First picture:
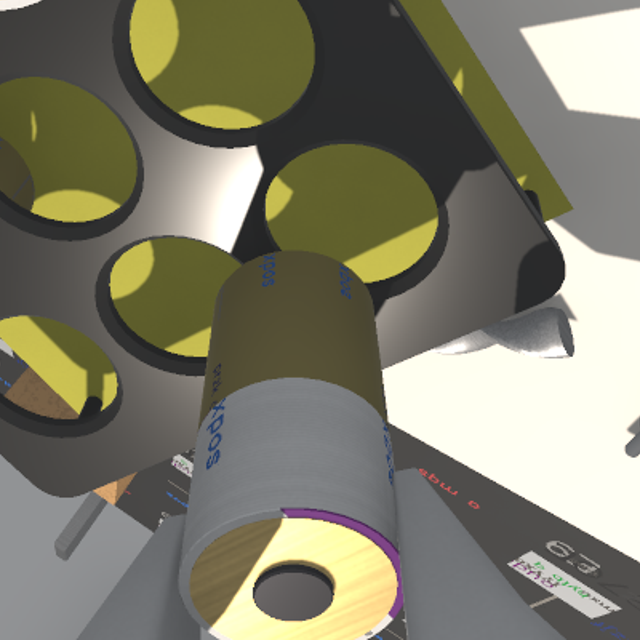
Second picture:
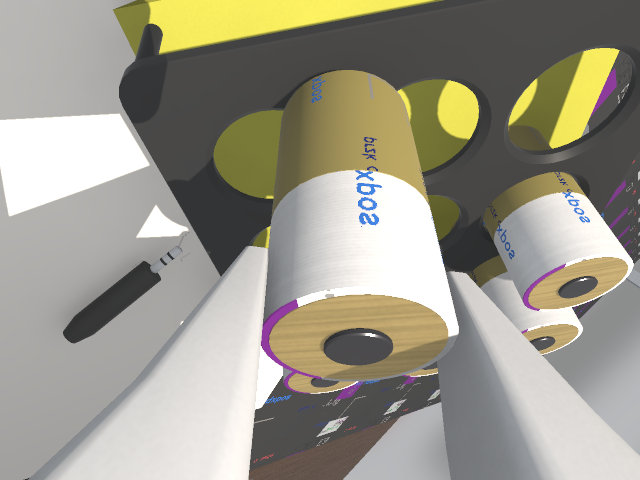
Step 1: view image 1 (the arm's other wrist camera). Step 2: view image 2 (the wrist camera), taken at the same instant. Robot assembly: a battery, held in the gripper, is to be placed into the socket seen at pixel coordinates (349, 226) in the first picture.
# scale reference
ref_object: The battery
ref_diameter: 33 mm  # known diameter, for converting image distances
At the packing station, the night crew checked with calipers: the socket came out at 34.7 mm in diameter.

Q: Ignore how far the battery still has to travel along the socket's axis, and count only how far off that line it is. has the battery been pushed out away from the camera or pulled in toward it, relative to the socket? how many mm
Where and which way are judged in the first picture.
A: pushed out away from the camera, 21.9 mm

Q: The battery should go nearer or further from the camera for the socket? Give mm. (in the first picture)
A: Nearer, 21.9 mm.

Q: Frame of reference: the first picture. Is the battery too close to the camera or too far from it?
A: Too far

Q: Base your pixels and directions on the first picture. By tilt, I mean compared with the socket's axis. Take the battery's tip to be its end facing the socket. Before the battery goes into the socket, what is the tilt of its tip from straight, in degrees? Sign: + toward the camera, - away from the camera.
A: -2°

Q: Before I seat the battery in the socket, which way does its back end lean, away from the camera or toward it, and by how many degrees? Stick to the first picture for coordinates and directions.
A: Toward the camera, by 2 degrees.

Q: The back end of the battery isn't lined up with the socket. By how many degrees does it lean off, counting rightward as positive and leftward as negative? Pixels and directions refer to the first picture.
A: +7°

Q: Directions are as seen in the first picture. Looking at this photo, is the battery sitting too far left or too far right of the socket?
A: It's sitting too far left.
